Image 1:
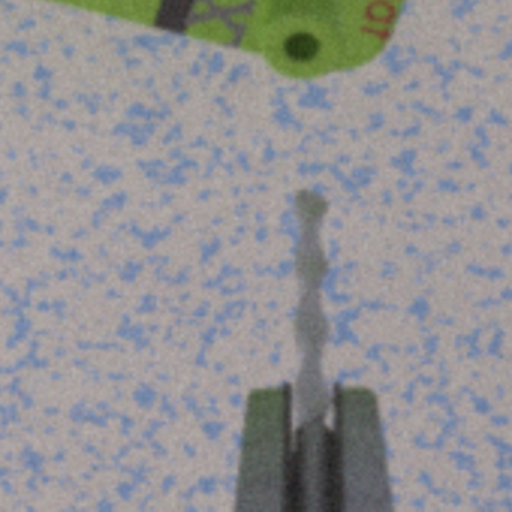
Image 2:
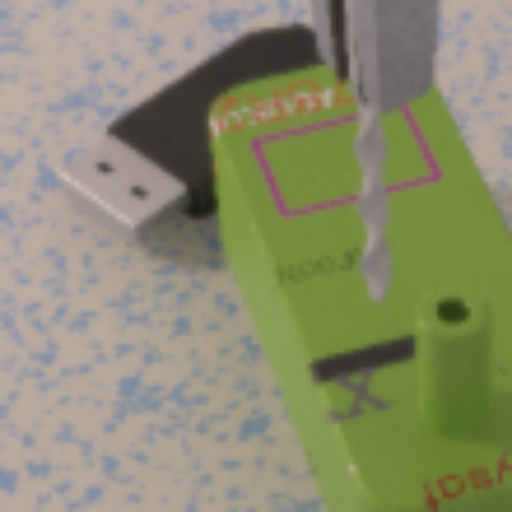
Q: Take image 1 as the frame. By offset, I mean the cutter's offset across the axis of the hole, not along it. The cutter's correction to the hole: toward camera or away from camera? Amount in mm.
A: Toward camera, 9.4 mm.
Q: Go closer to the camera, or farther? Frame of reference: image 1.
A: Closer.
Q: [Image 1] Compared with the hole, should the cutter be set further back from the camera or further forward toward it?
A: Further forward
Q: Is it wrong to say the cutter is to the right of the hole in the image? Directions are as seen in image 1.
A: No
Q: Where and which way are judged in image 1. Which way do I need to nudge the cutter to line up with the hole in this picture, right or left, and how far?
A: Left, 0.7 mm
